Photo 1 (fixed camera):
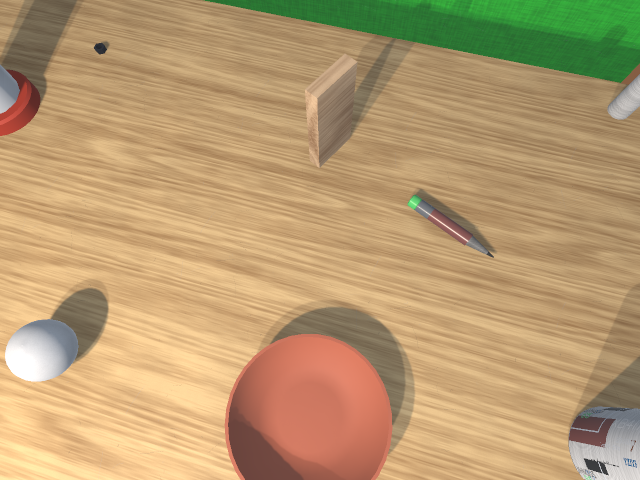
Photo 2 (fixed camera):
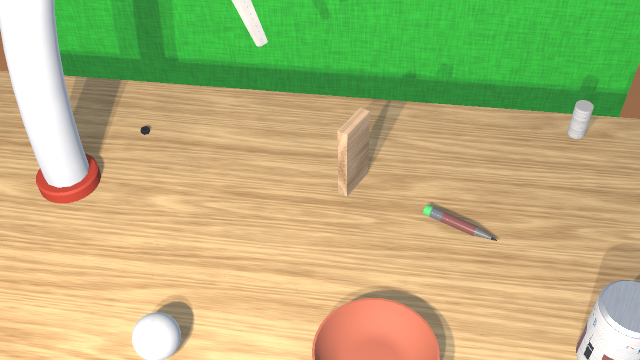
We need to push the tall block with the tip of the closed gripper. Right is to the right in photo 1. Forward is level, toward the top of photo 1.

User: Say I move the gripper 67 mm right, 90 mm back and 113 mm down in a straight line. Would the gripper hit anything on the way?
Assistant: No.
